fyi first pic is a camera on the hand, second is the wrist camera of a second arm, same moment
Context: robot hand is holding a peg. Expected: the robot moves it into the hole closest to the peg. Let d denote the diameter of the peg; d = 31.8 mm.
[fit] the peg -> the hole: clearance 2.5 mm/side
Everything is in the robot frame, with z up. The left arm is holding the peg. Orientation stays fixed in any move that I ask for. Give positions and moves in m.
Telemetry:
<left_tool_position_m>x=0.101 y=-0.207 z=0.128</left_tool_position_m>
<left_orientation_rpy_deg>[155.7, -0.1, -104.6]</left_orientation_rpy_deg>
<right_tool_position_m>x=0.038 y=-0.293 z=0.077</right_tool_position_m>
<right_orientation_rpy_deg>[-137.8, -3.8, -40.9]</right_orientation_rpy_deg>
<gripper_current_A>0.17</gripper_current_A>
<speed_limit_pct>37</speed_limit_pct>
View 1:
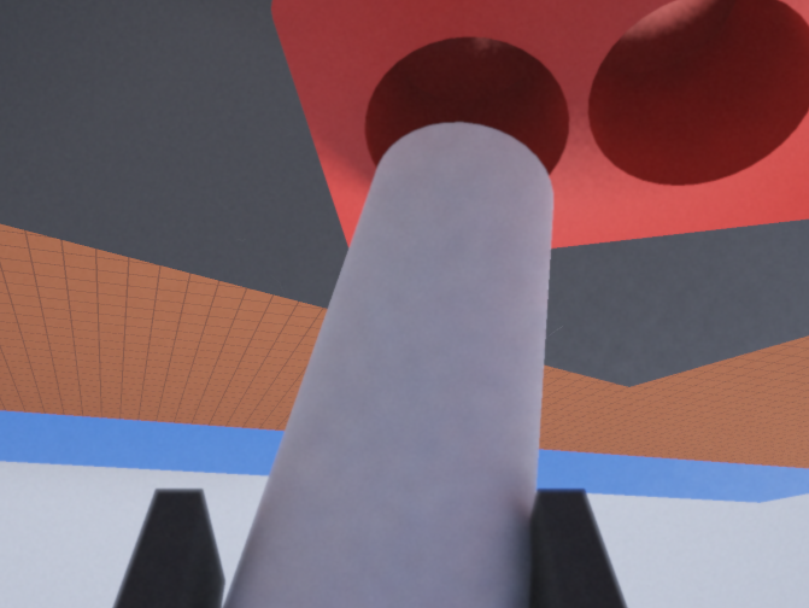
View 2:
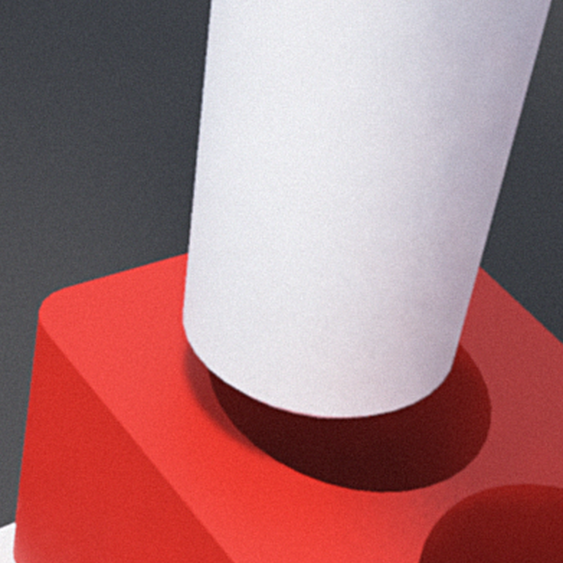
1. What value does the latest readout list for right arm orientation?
[-137.8, -3.8, -40.9]
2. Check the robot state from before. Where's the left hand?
x=0.101 y=-0.207 z=0.128
